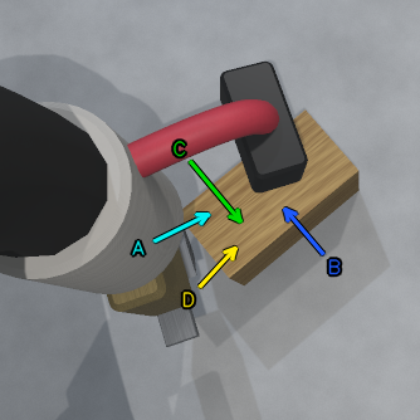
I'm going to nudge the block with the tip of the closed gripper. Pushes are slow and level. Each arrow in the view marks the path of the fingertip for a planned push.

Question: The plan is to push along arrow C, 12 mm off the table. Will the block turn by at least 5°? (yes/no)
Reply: yes
